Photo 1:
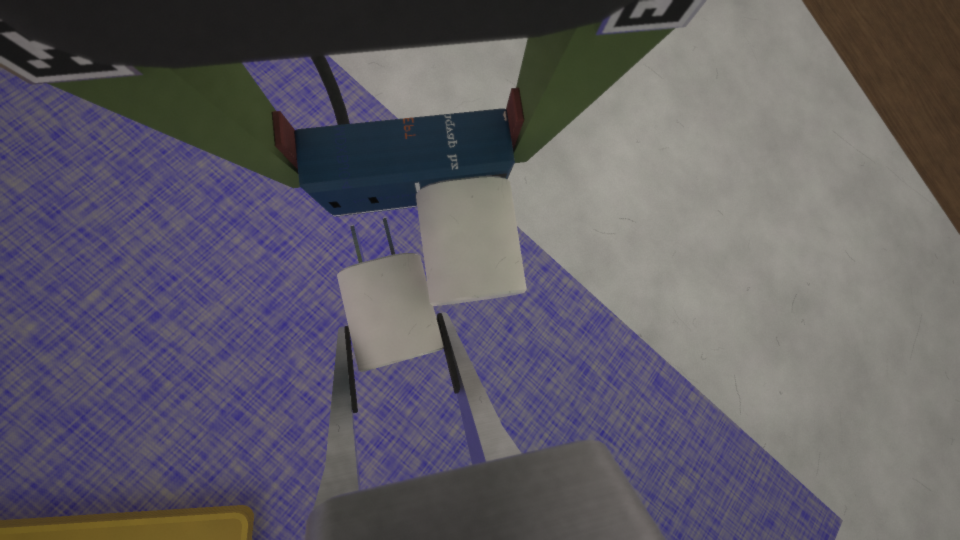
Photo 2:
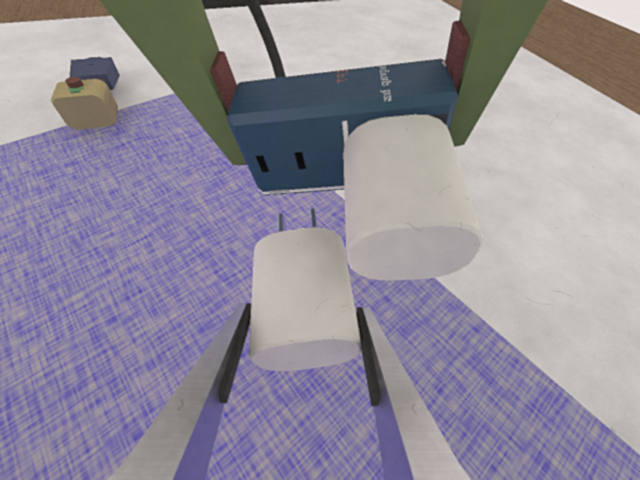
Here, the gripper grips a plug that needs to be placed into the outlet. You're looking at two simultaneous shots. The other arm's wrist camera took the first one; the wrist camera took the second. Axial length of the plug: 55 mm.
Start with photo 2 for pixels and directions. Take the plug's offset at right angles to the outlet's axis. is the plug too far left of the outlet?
no
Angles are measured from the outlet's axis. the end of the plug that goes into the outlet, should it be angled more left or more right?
right
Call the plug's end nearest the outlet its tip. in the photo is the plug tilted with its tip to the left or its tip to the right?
left
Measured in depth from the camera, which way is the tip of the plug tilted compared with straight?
Away from the camera
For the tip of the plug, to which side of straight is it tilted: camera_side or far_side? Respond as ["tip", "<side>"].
["tip", "far_side"]
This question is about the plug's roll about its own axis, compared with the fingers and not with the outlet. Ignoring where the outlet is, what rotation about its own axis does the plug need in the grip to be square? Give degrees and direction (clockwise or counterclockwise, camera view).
11° clockwise
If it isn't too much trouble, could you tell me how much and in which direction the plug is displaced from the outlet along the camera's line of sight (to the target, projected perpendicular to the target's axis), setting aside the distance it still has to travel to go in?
26 mm away from the camera
